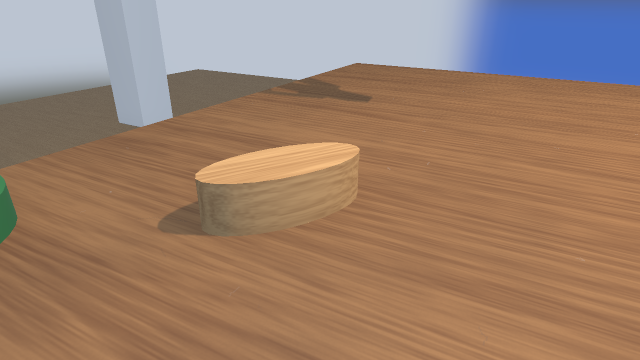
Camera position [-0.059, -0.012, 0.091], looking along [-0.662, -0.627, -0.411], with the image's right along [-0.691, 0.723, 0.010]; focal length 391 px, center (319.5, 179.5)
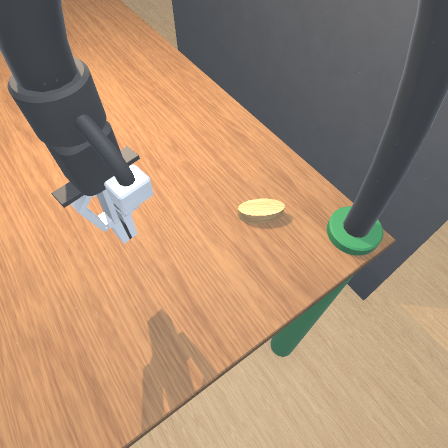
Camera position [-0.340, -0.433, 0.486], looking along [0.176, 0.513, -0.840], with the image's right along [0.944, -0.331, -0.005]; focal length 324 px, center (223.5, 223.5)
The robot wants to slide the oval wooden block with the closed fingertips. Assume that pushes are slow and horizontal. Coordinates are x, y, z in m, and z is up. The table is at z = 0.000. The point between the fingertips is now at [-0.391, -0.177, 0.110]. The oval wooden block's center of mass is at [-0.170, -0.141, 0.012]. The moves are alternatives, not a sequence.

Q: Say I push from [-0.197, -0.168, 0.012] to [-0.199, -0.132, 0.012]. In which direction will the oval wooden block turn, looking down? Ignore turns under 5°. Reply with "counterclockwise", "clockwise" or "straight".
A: clockwise

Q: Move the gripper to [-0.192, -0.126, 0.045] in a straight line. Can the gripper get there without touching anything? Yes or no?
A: Yes

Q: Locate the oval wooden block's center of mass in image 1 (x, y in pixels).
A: [285, 184]

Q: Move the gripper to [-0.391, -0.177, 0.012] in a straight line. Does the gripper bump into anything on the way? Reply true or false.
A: false

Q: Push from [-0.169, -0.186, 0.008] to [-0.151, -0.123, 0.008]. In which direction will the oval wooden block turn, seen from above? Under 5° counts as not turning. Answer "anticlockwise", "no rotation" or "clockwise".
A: anticlockwise

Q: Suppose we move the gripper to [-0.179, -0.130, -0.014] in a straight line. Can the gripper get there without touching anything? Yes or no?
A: No

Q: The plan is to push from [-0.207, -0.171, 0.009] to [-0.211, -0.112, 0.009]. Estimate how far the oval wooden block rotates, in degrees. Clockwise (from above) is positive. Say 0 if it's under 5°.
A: 32

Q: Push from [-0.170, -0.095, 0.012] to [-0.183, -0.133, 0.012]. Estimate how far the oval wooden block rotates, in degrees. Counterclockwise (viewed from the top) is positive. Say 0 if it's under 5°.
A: 33

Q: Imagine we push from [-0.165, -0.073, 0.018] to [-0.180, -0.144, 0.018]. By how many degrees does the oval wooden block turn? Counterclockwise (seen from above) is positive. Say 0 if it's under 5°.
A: 44
